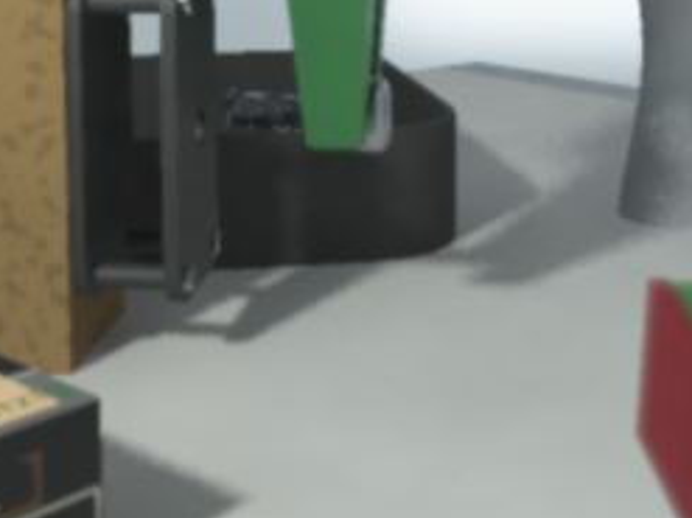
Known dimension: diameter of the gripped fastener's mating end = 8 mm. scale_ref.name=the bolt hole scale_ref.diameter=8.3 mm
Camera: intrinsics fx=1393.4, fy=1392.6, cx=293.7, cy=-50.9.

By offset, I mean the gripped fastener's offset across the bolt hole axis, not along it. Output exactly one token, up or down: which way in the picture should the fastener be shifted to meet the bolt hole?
down

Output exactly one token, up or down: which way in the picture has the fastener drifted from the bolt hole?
up

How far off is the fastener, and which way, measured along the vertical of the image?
3.9 mm toward the top
